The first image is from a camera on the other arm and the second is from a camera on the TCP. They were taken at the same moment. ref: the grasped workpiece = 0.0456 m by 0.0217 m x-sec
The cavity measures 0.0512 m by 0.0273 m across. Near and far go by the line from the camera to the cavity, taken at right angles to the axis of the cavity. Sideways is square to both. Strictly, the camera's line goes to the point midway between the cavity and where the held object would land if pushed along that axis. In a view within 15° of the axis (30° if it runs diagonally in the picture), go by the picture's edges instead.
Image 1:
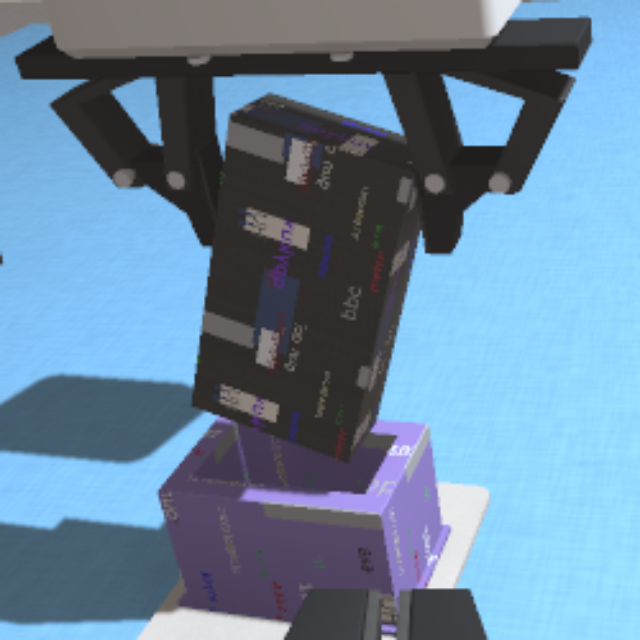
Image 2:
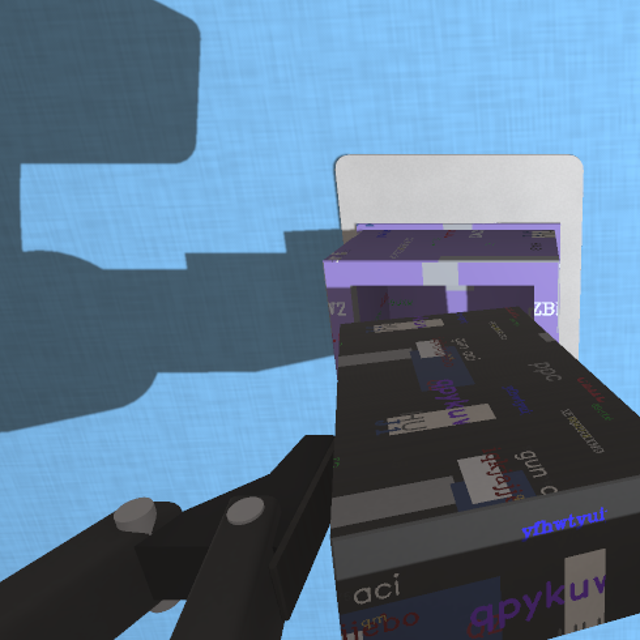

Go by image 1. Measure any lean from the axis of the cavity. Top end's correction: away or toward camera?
away
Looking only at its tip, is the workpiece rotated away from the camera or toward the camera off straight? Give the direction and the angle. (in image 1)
Away from the camera, 5°
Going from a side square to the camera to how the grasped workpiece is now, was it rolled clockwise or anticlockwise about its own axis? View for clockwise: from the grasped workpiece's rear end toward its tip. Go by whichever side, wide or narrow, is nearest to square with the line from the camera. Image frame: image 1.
clockwise
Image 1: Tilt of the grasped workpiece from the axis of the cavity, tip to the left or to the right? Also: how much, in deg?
18° left
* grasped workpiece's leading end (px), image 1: (285, 415)
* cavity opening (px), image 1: (296, 455)
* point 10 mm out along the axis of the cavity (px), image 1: (290, 426)
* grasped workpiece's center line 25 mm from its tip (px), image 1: (299, 337)
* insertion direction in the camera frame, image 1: [0.10, 0.88, 0.46]
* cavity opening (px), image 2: (444, 330)
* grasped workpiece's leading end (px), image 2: (435, 354)
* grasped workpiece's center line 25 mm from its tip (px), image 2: (451, 391)
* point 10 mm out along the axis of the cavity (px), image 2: (439, 345)
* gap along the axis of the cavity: 14.1 mm
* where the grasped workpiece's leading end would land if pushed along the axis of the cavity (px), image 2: (443, 333)
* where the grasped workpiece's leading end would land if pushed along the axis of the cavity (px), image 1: (294, 457)
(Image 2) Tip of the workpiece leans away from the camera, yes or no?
Yes
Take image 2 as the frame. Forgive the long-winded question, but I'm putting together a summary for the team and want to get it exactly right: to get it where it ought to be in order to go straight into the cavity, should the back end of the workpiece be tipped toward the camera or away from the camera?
Away
